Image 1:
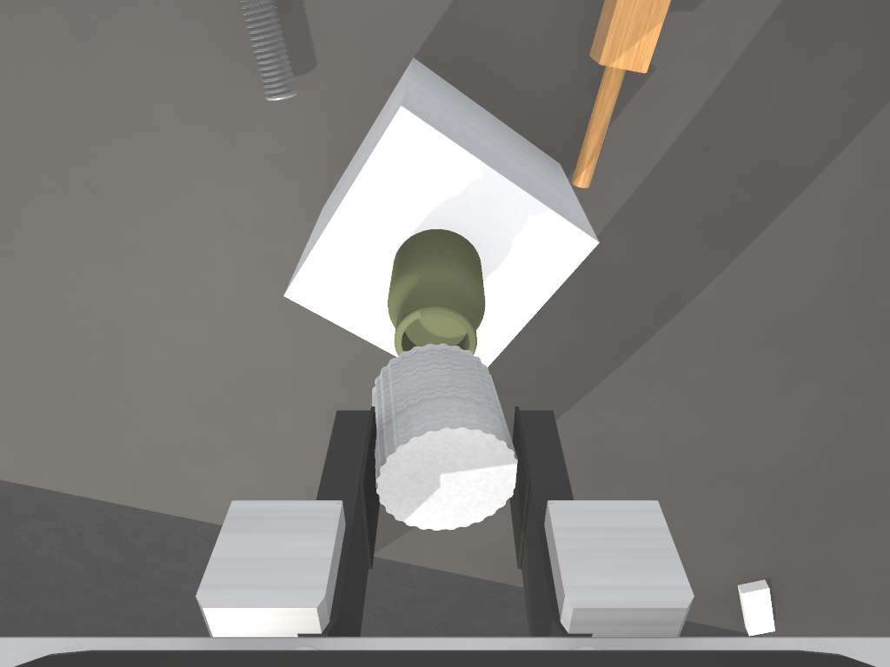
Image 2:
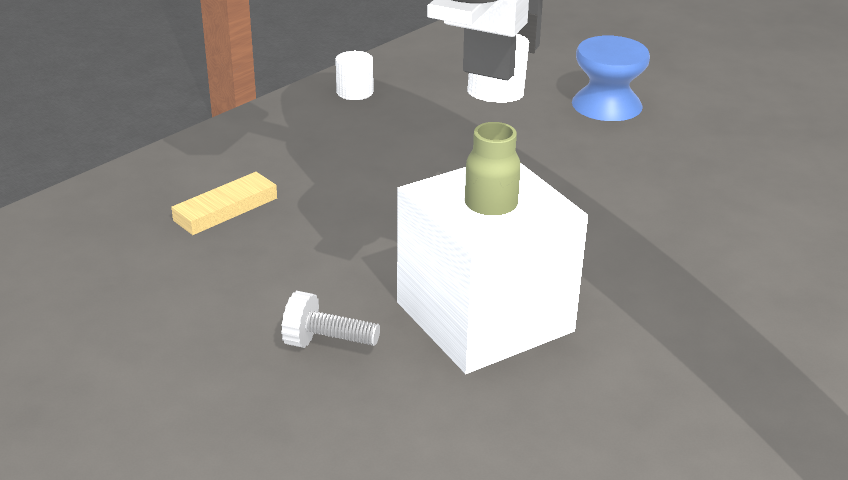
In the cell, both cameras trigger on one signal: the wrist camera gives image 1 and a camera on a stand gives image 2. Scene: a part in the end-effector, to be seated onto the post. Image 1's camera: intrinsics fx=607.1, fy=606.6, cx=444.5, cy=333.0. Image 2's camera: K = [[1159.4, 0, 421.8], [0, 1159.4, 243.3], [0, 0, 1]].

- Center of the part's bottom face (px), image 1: [433, 393]
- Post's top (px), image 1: [435, 343]
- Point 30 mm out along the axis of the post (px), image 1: [433, 422]
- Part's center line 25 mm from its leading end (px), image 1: [447, 475]
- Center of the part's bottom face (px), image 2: [495, 92]
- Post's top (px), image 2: [495, 131]
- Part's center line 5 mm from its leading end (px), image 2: [496, 82]
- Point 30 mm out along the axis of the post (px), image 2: [498, 76]
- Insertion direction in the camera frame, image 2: [-0.01, 0.82, 0.57]
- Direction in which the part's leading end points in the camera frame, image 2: [-0.06, 0.88, 0.46]
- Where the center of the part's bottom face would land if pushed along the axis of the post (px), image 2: [493, 131]
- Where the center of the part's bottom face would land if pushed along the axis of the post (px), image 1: [434, 340]

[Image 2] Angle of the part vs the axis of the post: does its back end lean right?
Yes

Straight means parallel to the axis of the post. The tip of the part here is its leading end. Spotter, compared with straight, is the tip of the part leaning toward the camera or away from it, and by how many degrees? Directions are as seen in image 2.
Toward the camera, 7°

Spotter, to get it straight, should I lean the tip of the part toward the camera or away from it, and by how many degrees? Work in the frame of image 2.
Away from the camera, 7°

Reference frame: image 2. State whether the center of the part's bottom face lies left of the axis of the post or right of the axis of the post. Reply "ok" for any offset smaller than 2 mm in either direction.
ok
